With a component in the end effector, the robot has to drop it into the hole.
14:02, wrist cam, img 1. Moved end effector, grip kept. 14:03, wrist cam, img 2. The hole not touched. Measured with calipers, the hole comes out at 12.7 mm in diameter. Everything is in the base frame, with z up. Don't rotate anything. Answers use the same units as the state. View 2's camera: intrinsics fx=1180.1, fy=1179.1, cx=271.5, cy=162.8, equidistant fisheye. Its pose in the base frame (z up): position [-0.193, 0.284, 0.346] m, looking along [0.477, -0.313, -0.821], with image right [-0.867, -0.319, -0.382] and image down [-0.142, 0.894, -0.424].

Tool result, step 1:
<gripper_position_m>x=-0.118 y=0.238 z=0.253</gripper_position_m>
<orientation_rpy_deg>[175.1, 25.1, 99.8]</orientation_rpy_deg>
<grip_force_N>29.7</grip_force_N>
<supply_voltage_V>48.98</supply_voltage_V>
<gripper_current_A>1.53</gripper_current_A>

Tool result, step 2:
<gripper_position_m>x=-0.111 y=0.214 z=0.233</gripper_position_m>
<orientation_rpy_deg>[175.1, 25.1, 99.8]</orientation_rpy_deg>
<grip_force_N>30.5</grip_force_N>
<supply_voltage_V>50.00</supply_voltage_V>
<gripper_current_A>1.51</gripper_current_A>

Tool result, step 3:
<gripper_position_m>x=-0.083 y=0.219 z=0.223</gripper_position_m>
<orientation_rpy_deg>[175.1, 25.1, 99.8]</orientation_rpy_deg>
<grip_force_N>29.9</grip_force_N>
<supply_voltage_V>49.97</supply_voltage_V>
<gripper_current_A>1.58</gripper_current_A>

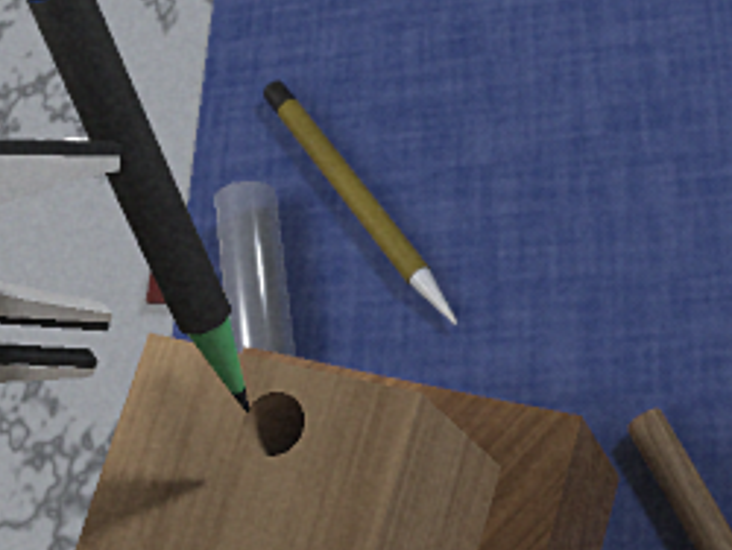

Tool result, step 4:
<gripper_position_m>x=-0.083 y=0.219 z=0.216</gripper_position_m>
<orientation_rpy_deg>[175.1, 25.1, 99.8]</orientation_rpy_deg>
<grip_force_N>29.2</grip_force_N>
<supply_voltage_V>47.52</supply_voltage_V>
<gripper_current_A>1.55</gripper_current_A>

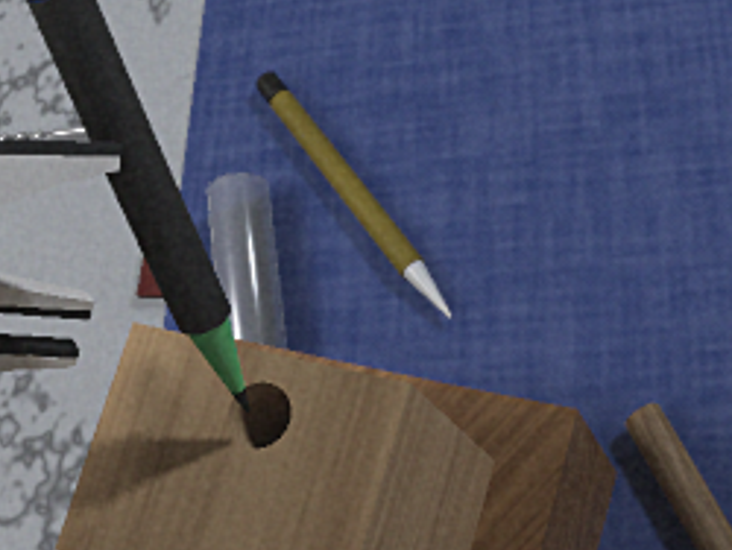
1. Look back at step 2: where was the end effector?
x=-0.111 y=0.214 z=0.233
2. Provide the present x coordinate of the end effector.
-0.083 m
